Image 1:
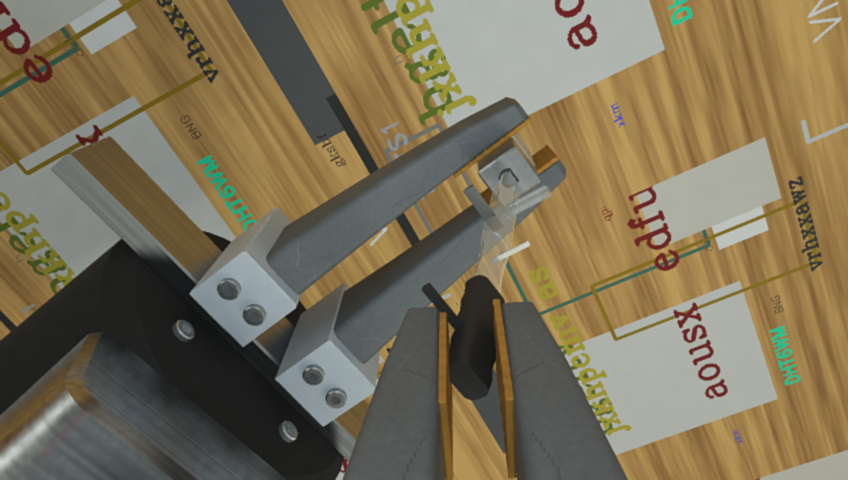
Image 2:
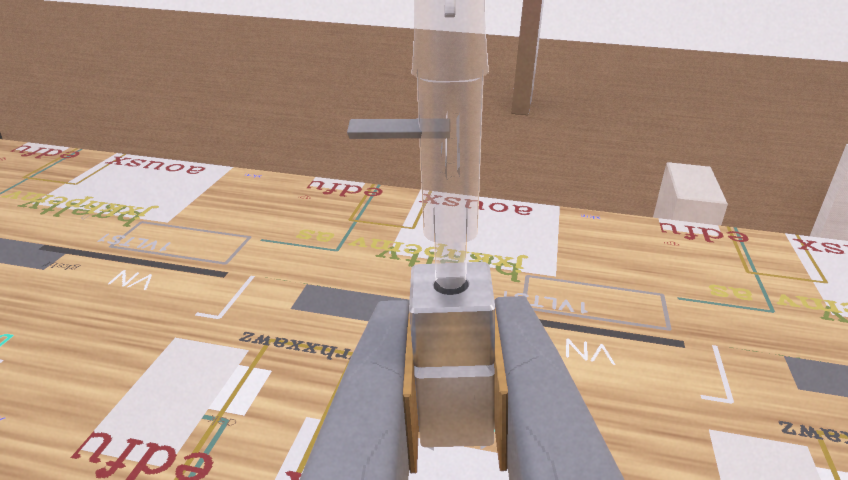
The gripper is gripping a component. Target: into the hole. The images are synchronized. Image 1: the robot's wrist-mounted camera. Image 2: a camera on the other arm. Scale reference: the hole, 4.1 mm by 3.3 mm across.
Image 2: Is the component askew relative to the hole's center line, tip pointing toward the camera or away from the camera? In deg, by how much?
Away, 12°

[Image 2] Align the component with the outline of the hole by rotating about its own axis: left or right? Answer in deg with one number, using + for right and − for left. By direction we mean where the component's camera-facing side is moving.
+2

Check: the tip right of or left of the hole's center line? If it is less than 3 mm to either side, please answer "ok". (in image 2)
ok

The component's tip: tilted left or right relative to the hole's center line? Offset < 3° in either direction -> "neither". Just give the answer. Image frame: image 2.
neither
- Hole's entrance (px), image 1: x=509, y=177
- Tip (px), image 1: x=509, y=178
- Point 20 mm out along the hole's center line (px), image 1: x=515, y=212
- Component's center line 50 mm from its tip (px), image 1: x=476, y=335
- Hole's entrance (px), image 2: x=451, y=283
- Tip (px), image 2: x=450, y=278
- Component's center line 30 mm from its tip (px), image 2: x=449, y=30
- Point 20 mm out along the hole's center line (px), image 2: x=444, y=120
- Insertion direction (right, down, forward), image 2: [0.05, 0.85, 0.52]
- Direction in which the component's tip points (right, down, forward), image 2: [0.03, 0.73, 0.68]
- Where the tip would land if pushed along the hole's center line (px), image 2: x=450, y=283
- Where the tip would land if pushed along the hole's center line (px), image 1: x=509, y=177

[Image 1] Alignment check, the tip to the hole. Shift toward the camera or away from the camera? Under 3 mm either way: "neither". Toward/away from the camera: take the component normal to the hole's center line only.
neither

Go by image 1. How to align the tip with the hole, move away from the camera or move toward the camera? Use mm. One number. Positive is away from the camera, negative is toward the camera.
0.0
